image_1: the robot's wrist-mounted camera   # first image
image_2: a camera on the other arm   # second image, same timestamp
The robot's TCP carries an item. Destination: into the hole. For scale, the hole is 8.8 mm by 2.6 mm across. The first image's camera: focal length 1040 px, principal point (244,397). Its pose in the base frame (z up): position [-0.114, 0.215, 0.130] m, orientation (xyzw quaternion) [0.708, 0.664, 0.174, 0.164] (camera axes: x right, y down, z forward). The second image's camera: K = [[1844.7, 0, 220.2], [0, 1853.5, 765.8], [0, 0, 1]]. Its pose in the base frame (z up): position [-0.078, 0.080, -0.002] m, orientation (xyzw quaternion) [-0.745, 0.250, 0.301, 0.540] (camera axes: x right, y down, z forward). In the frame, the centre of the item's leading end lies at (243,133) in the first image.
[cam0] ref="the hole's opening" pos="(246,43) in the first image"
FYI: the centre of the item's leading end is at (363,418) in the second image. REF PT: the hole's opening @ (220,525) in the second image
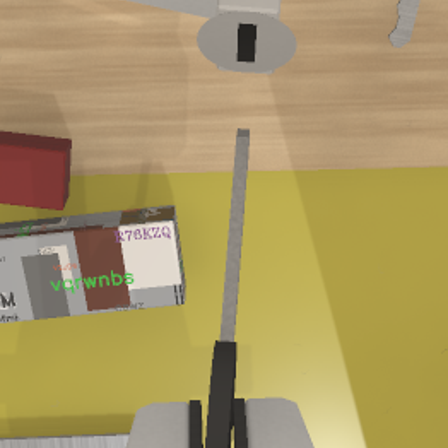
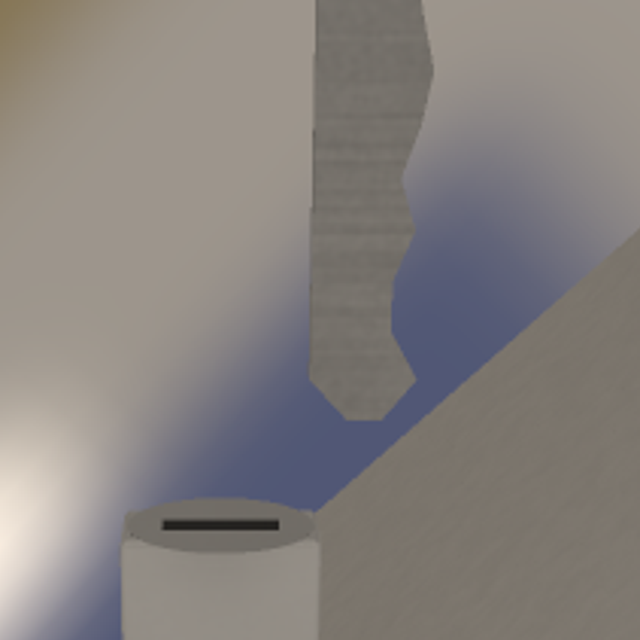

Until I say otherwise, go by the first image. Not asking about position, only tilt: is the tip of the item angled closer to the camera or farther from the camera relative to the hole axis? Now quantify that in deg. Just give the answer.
0 degrees
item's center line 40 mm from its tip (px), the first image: (223,391)
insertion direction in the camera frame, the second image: [0.00, 0.91, 0.41]
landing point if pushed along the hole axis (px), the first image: (247,86)

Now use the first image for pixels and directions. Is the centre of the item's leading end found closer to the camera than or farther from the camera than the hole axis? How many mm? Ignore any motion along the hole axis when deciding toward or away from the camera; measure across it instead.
farther, 10.5 mm
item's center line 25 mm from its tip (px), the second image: (374,53)
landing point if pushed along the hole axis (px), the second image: (359,523)
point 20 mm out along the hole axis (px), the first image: (236,170)
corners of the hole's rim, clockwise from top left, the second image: (162,520), (278,520), (279,530), (161,530)

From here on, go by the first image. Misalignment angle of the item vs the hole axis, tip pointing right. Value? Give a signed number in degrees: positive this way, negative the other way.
0
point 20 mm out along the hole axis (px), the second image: (220,251)
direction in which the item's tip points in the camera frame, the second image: [0.00, 0.91, 0.41]
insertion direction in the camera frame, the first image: [0.07, -0.96, 0.28]

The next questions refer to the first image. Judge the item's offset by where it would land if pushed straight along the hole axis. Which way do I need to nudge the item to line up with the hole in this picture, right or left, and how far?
Left, 0.6 mm

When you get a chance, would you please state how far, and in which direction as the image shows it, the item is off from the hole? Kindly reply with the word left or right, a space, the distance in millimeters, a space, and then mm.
right 0.6 mm
